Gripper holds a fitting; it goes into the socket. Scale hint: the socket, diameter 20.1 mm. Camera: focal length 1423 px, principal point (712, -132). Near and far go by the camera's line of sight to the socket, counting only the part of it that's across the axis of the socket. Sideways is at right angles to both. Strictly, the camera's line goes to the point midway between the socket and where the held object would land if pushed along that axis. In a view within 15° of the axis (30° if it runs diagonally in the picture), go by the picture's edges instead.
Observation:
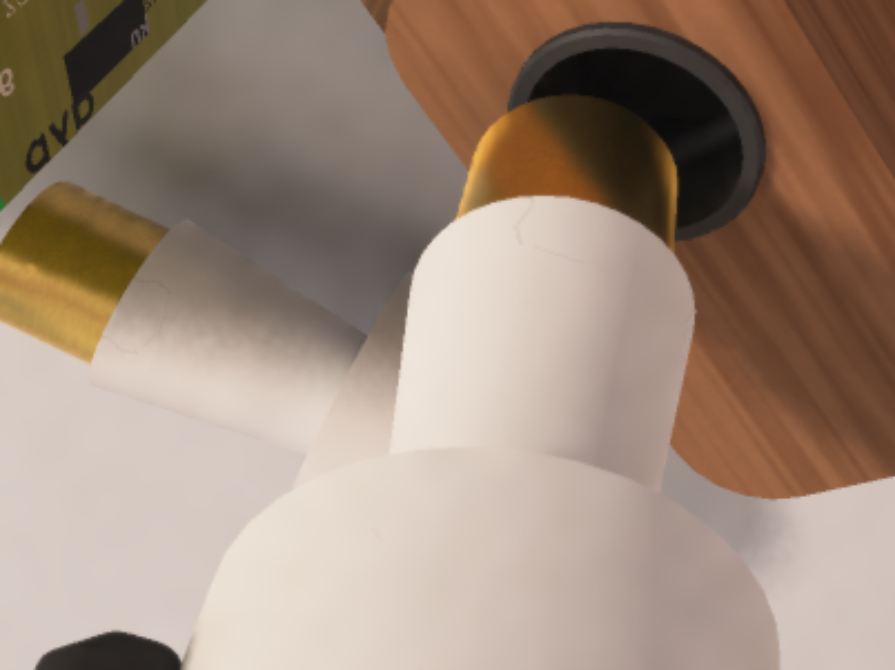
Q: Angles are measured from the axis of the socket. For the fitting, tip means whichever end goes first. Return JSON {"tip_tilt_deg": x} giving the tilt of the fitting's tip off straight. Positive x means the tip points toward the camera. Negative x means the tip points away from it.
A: {"tip_tilt_deg": -6.2}

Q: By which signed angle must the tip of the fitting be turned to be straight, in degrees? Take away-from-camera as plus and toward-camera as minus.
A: -6.2°

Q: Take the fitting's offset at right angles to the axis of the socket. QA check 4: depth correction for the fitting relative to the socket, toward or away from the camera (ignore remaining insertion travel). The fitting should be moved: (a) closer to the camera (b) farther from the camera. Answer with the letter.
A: a

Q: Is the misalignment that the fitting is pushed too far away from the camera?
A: Yes

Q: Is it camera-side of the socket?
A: No.

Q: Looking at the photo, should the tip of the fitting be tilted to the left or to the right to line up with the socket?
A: To the right.

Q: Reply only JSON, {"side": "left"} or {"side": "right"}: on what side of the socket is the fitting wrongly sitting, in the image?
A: {"side": "left"}

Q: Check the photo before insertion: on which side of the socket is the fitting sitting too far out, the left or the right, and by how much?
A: The left, 3.4 mm
